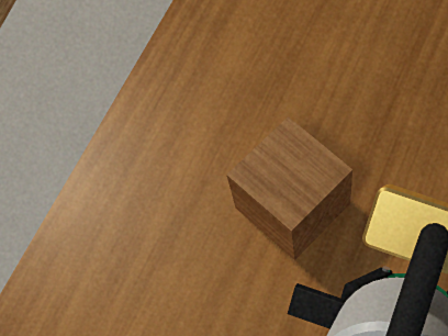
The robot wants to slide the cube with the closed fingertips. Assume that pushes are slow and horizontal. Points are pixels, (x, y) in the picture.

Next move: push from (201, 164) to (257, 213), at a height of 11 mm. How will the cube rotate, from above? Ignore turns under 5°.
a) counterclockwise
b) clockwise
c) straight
a
